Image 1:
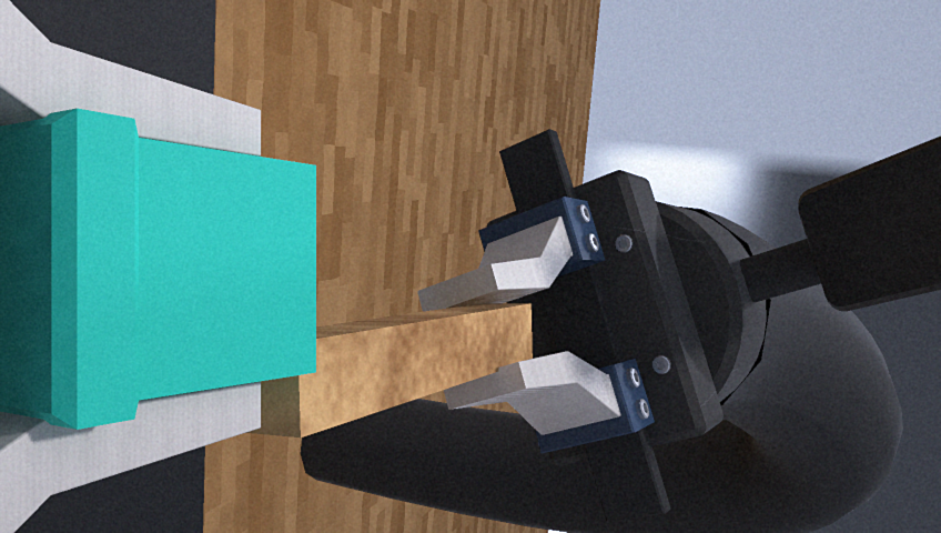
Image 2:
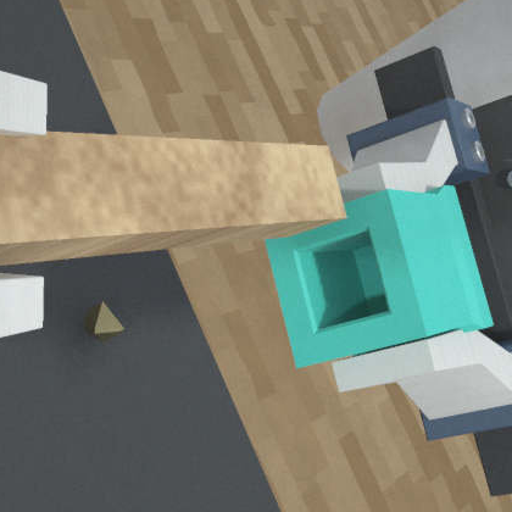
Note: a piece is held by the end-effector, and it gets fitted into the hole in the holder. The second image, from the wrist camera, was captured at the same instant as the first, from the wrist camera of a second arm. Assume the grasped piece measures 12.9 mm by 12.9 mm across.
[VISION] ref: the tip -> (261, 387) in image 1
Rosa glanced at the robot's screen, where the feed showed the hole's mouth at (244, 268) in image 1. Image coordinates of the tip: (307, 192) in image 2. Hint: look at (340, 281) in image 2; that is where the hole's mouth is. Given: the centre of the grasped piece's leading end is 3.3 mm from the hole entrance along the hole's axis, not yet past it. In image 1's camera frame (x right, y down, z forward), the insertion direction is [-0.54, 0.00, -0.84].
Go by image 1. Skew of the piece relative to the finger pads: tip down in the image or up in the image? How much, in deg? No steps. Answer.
3 degrees down
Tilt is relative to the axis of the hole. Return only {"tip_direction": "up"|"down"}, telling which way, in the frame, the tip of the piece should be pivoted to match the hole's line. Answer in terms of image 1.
{"tip_direction": "up"}
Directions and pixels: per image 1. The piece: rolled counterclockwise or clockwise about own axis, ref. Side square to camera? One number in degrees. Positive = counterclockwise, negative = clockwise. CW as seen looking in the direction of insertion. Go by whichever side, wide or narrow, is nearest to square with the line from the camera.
13
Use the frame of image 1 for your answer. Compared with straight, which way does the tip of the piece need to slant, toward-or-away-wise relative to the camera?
Away from the camera
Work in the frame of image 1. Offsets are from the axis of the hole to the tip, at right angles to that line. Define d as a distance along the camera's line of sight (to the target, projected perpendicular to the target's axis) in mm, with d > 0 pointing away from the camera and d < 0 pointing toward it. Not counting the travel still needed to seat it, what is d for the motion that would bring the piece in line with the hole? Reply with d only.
-1.9
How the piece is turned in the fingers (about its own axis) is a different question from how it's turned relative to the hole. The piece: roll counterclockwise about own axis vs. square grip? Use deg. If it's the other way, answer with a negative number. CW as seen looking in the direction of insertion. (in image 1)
17
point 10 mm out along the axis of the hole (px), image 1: (297, 268)
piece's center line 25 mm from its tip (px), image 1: (362, 364)
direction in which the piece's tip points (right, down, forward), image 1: [-0.44, 0.02, -0.90]
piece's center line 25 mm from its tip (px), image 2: (216, 194)
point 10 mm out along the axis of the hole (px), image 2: (314, 283)
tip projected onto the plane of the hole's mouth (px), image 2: (316, 193)
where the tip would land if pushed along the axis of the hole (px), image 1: (242, 390)
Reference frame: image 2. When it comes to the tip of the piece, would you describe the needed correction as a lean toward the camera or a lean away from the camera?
Away
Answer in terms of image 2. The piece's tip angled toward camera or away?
toward
